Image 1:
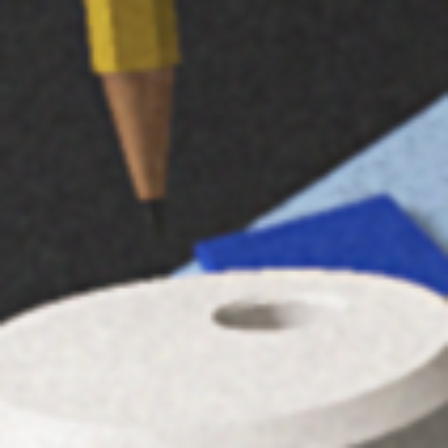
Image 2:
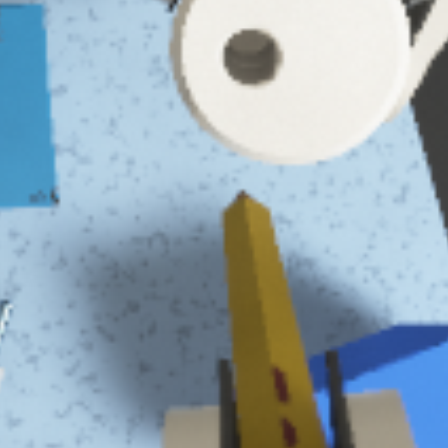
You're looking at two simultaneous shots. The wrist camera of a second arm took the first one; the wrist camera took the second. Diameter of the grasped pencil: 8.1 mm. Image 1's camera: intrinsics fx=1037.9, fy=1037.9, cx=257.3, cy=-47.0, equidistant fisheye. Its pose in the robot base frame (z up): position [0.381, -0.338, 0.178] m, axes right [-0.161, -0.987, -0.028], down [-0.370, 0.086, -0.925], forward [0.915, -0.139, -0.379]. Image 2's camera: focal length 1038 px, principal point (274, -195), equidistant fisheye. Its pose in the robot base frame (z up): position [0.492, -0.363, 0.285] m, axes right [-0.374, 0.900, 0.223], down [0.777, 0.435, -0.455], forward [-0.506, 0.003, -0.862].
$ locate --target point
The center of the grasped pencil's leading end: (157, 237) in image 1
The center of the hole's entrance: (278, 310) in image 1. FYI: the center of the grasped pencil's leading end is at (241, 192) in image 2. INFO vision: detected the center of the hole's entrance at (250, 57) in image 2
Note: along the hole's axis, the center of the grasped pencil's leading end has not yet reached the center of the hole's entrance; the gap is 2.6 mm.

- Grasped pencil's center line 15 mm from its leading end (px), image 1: (139, 84)
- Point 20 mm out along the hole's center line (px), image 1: (253, 57)
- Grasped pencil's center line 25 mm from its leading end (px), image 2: (249, 238)
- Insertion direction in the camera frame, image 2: [-0.04, 0.07, 1.00]
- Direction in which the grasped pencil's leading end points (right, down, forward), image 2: [-0.07, 0.10, 0.99]
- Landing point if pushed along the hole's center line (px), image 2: (241, 187)
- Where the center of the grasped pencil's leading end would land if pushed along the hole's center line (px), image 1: (160, 263)
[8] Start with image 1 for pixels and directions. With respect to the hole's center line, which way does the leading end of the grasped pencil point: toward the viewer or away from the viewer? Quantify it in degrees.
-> 2° away
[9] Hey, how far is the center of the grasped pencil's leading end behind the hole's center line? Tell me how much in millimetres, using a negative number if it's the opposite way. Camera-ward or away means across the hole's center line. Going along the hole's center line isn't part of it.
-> 20.1
